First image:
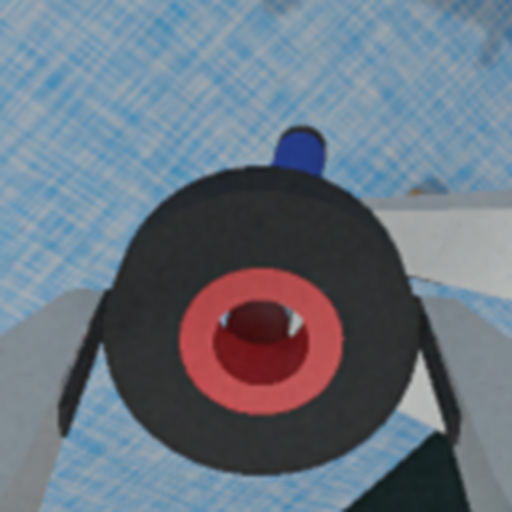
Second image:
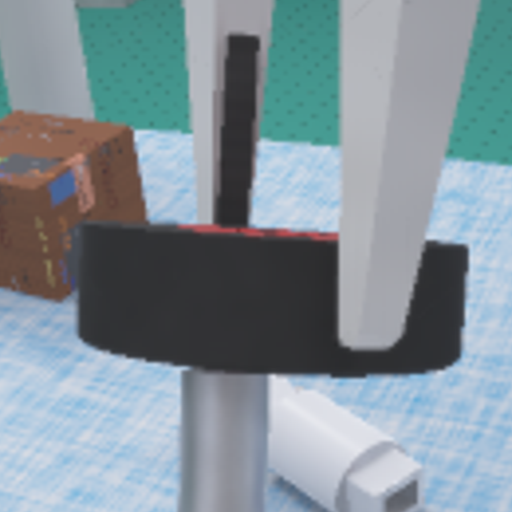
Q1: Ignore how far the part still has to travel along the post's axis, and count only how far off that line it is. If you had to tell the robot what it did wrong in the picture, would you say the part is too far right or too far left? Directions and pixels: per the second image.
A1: I'd say it's too far right.
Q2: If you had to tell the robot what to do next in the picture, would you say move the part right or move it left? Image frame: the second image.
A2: I'd say move it left.
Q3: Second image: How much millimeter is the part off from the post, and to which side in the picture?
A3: 4.6 mm to the right
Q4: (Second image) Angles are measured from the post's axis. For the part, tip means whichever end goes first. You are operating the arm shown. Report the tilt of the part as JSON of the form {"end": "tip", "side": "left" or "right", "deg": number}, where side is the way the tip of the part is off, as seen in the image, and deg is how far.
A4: {"end": "tip", "side": "left", "deg": 1.7}
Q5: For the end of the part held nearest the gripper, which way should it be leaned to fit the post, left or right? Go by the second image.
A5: left
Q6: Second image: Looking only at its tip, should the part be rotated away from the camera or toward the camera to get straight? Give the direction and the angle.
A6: Toward the camera, 5.1°
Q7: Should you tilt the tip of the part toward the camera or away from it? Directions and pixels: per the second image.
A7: toward
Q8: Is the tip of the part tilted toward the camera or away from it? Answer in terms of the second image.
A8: away
